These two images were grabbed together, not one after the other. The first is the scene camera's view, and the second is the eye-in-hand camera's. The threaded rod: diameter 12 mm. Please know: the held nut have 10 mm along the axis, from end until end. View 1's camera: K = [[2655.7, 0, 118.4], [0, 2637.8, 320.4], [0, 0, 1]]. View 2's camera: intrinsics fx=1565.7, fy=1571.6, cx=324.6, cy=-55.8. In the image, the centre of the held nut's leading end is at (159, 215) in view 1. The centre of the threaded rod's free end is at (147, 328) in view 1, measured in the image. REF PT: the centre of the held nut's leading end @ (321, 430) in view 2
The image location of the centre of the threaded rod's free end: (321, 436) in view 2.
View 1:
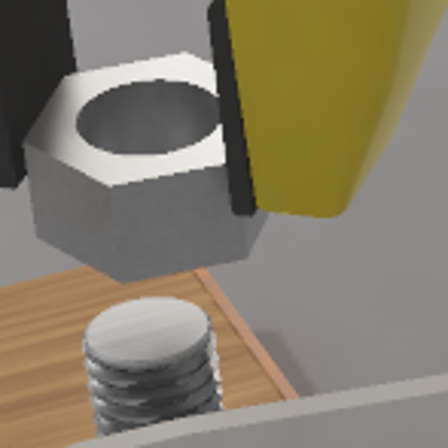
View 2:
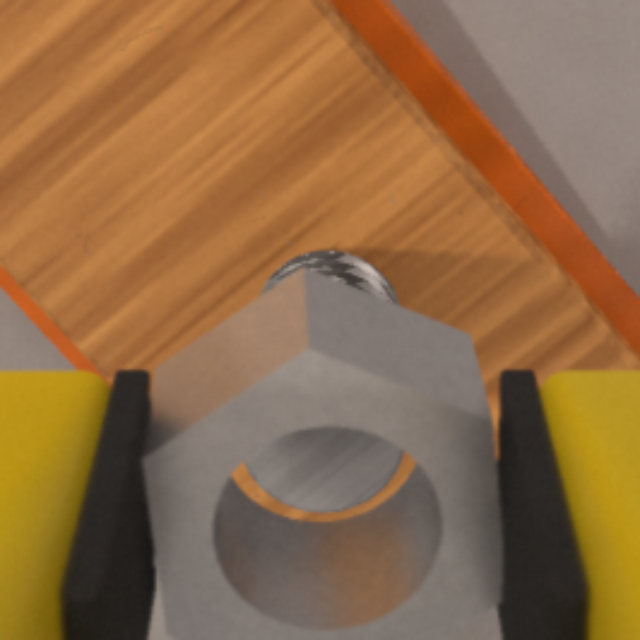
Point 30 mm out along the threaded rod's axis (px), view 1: (104, 20)
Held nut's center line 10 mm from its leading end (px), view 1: (149, 118)
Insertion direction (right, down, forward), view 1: [0.12, 0.86, 0.50]
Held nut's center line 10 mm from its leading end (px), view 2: (327, 527)
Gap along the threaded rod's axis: 8.8 mm
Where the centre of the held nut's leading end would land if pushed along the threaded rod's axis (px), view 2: (324, 367)
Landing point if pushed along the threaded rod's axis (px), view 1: (170, 301)
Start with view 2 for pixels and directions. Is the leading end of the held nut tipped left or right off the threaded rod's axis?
Left
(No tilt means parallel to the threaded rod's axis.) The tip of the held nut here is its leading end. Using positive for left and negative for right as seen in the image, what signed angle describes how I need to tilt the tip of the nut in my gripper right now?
-4°
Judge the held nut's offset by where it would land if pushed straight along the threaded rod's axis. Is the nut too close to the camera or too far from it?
Too close
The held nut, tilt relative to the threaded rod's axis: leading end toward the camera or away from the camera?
Toward
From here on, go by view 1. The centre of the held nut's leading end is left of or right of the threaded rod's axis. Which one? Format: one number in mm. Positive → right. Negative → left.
+2.4
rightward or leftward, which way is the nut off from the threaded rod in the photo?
rightward
